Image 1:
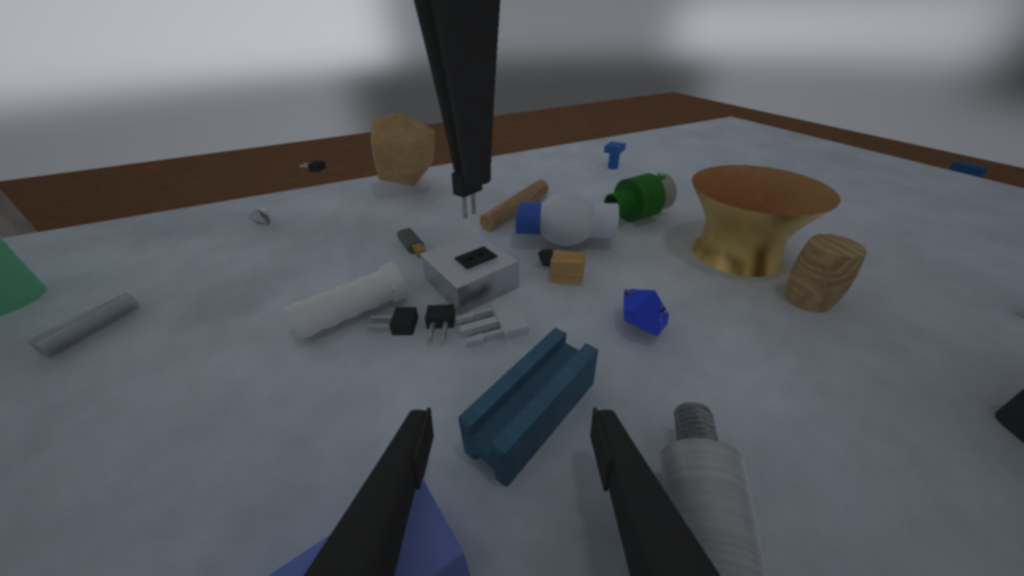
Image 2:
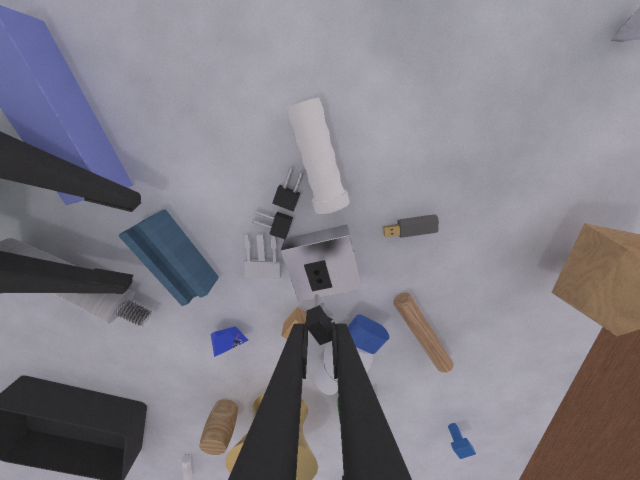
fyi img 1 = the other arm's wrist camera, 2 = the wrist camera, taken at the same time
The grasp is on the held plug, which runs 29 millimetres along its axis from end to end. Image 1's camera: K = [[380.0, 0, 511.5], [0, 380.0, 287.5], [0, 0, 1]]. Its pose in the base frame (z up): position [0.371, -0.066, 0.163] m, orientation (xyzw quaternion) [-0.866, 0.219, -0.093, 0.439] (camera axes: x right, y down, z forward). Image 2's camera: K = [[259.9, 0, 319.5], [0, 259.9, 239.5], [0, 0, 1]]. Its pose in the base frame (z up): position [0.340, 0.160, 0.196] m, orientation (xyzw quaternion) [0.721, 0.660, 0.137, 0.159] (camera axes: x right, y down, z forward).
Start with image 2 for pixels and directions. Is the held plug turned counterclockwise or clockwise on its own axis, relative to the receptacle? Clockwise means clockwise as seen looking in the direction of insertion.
counterclockwise
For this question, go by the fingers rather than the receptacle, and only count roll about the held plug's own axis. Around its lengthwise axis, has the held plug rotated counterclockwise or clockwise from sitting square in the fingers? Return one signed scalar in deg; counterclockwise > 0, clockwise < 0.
28
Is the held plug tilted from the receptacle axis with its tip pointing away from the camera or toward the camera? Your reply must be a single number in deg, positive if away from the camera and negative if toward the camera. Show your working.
If it were straight, the held plug would be seen about 37° from end-on
It's seen about 40° from end-on
Its back end leans 40 - 37 = 3° away from the camera, so its tip points toward the camera
So: -3
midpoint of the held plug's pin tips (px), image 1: [469, 215]
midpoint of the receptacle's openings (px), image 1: [475, 256]
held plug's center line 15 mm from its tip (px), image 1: [468, 193]
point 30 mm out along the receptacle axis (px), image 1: [471, 216]
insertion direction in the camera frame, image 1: [0.03, 0.80, 0.60]
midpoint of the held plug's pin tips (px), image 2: [319, 300]
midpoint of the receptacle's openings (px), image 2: [318, 277]
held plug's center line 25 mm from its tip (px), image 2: [319, 328]
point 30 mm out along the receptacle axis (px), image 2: [317, 301]
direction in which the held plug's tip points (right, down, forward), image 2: [0.00, -0.45, 0.89]
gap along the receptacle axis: 30.2 mm
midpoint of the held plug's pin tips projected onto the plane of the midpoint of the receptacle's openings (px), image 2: [320, 276]
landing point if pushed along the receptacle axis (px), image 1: [473, 255]
